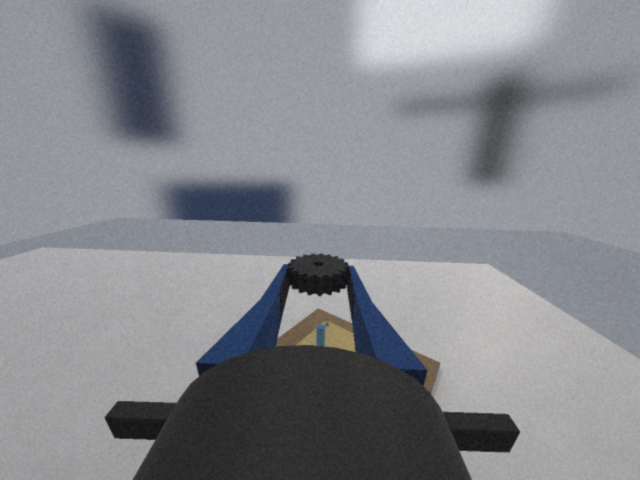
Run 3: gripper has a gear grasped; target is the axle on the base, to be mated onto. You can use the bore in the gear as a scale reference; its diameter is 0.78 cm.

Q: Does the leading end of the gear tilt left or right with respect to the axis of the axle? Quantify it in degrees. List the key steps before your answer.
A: Leading end at (318, 280)
10 mm back along its center line: (318, 267)
If it were straight, that would be at (318, 267)
The difference has a component of 0.0 px right
At about 1.44 px/mm, that's 0.0 / 1.44 = 0.0 mm
Its rear end leans asin(0.0 / 10) = 0° that way
Answer: 0°

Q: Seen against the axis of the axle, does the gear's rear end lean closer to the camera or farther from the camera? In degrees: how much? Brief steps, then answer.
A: Leading end at (318, 280)
10 mm back along its center line: (318, 267)
If it were straight, that would be at (318, 267)
The difference has a component of 0.0 px farther from the camera
At about 0.59 px/mm, that's 0.0 / 0.59 = 0.0 mm
Its rear end leans asin(0.0 / 10) = 0° that way
Answer: 0°

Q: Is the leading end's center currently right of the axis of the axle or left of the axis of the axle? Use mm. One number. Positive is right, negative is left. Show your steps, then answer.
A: Leading end at (318, 280), axle at (321, 326)
Gap along the axis ≈ 38.1 mm
Pushed straight on, it lands at (317, 326)
Its miss has a component of 3.8 px left
Scale that way ≈ 1.32 px/mm
Offset = 3.8 / 1.32 = 2.9 mm
Answer: -2.9
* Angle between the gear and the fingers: 95°
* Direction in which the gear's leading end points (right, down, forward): [-0.02, 0.96, 0.29]
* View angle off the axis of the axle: 53°
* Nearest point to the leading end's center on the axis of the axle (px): (322, 281)
